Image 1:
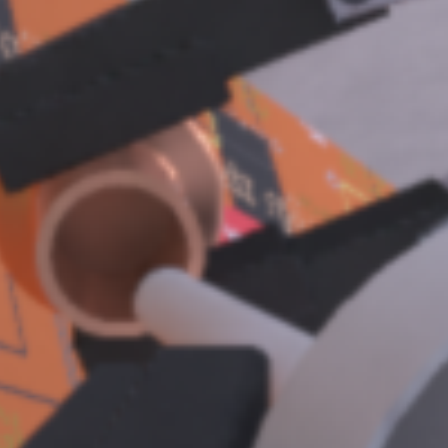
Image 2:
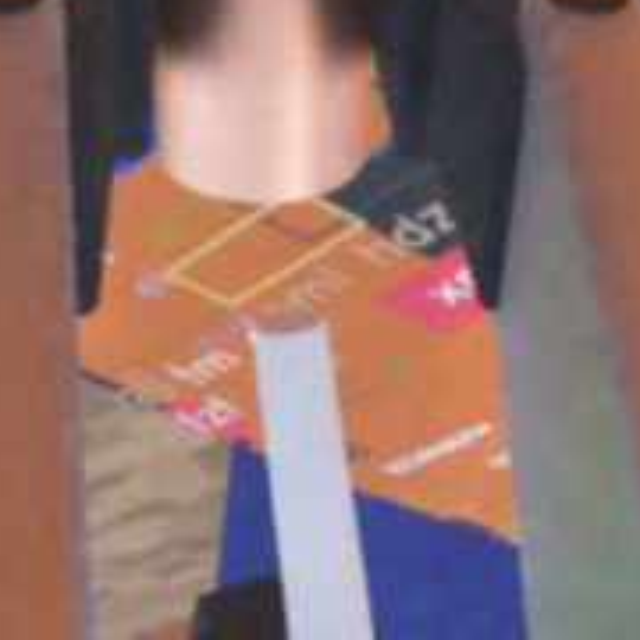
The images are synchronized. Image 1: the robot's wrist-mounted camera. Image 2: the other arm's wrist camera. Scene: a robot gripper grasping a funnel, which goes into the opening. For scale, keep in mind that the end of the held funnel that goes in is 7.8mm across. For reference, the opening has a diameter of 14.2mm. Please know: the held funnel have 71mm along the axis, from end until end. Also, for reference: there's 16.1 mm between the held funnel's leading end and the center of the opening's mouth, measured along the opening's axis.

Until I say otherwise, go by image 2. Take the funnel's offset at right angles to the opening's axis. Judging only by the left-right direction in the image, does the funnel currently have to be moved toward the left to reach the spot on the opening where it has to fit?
Yes
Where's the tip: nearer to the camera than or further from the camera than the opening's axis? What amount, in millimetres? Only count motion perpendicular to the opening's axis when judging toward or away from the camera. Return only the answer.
2 mm nearer
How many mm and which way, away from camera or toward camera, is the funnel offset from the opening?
2 mm toward the camera.
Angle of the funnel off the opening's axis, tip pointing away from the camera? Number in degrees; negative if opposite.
14.4
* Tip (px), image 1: (166, 302)
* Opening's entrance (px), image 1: (120, 254)
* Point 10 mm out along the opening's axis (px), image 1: (125, 274)
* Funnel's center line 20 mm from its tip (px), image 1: (256, 358)
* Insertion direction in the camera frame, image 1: [-0.27, -0.22, 0.94]
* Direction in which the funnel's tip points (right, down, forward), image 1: [-0.54, -0.23, 0.81]
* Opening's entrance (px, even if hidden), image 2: (260, 149)
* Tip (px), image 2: (288, 321)
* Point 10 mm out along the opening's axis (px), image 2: (257, 248)
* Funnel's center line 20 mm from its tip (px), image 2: (314, 515)
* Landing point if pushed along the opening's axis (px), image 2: (294, 164)
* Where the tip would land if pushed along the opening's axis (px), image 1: (153, 268)
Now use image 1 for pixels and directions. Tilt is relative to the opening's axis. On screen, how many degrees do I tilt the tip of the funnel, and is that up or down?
2.5°, down
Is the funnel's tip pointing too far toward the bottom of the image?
No
